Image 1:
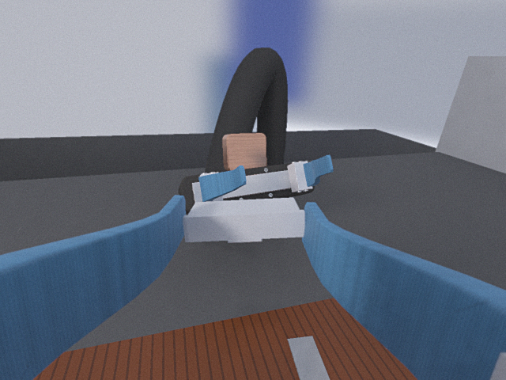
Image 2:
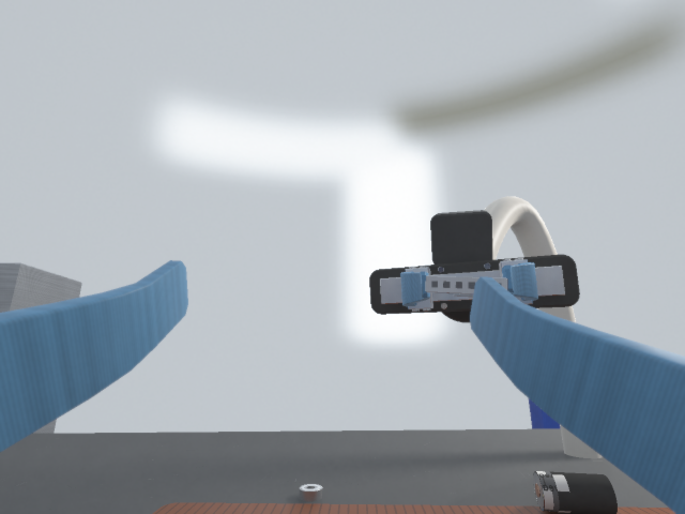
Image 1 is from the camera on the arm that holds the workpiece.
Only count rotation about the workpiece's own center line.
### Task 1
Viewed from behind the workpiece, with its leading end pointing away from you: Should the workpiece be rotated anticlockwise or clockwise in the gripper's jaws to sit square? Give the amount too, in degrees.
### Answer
6 degrees clockwise
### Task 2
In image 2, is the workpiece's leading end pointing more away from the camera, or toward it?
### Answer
toward
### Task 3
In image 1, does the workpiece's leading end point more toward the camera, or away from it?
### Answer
away
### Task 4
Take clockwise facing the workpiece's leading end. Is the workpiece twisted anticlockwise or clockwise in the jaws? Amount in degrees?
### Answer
6 degrees clockwise
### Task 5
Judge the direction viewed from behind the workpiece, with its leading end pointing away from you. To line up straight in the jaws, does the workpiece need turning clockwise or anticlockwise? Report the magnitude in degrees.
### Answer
6 degrees clockwise
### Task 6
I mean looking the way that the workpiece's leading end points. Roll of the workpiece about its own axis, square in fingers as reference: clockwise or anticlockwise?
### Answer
anticlockwise
